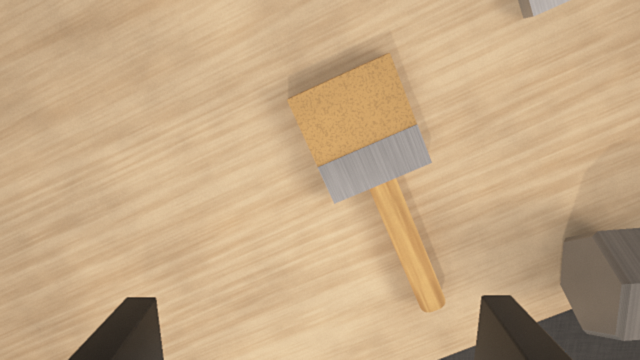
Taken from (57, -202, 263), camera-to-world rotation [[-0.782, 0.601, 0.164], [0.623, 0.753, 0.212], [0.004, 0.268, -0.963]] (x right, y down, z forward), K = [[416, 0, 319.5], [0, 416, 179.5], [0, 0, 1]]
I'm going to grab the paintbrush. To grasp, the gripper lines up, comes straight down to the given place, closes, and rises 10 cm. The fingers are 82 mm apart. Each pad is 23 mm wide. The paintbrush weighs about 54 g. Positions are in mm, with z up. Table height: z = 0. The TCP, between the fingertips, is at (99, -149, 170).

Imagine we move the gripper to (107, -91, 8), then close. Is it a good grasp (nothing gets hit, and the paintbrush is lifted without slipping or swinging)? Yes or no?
No

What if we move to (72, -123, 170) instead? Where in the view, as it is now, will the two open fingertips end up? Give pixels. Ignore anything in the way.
(305, 349) and (617, 347)

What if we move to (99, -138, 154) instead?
(206, 330) and (478, 328)

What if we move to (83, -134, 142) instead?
(259, 287) and (510, 286)

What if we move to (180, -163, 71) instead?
(98, 282) and (258, 281)

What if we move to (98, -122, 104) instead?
(263, 280) and (455, 279)

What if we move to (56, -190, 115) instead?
(225, 92) and (460, 91)

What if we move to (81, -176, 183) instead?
(107, 247) and (502, 245)
